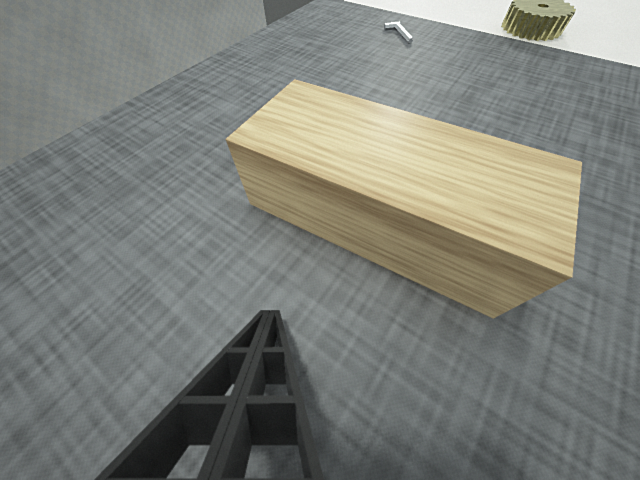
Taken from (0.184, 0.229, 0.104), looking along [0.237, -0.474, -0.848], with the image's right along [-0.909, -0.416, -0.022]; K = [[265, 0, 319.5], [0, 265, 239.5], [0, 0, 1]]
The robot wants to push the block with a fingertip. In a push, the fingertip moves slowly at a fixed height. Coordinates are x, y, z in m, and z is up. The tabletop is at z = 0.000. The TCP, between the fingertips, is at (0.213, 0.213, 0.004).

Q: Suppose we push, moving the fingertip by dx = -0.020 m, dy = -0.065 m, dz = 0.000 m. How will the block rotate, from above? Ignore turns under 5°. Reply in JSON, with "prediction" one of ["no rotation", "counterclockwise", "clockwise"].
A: {"prediction": "no rotation"}

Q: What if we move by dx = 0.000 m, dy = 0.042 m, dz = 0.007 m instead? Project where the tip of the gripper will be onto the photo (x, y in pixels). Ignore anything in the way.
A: (190, 454)
